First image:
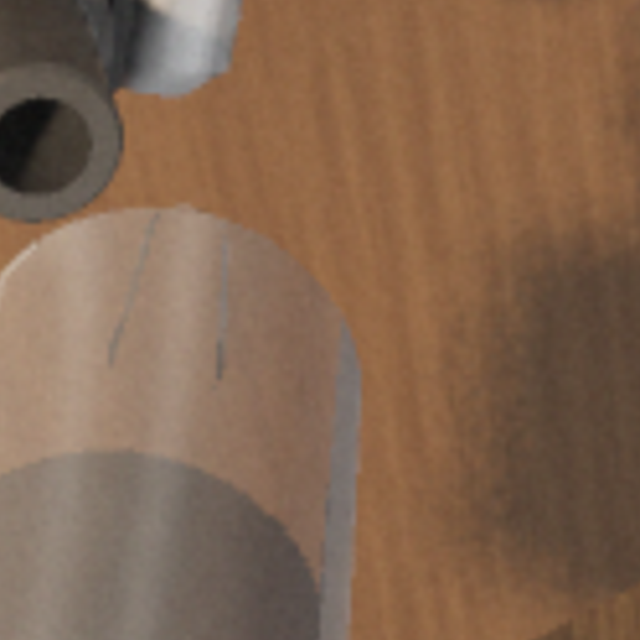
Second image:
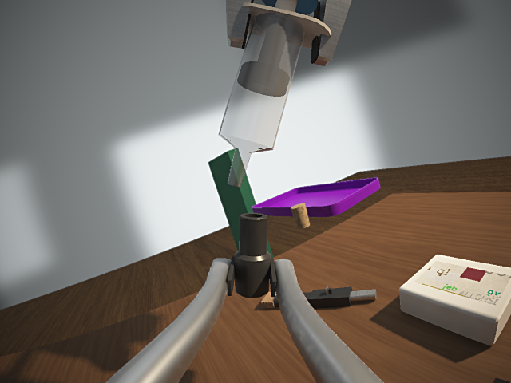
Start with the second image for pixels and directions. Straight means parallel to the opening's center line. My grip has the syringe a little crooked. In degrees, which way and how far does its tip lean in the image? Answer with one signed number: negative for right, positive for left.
14°

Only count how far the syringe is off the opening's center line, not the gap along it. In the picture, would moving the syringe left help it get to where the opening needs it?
No

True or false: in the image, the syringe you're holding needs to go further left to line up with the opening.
False

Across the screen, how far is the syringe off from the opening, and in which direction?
6.9 mm to the left
